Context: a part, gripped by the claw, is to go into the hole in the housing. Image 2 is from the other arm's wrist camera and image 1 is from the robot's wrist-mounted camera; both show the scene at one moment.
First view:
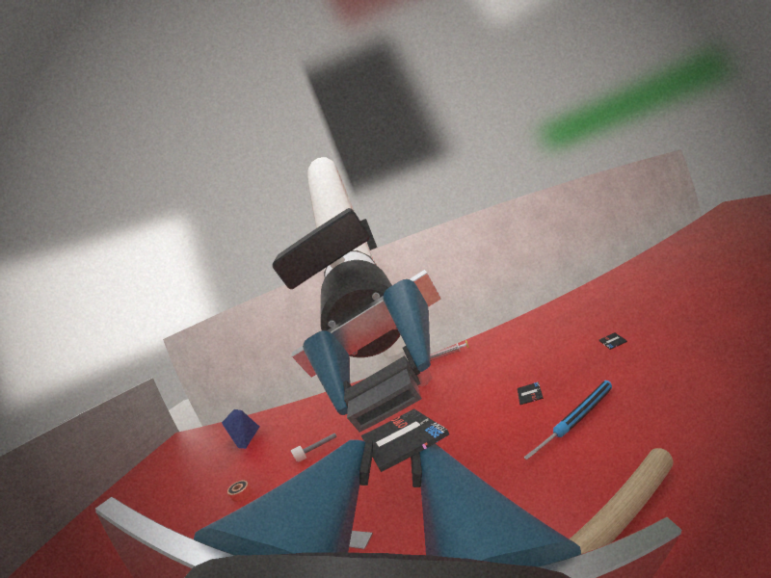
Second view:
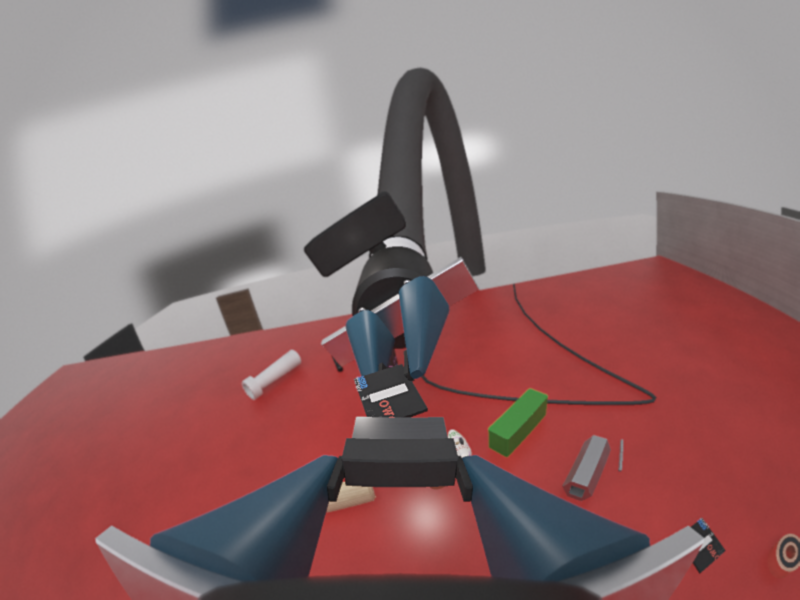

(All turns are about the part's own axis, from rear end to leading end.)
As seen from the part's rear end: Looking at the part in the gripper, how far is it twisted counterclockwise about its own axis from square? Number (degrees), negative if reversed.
26

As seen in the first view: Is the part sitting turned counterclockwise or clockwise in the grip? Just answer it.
counterclockwise

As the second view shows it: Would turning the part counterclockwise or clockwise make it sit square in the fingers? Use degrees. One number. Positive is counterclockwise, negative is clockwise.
26

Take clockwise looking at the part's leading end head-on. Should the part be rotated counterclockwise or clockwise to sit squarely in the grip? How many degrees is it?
counterclockwise, 26 degrees
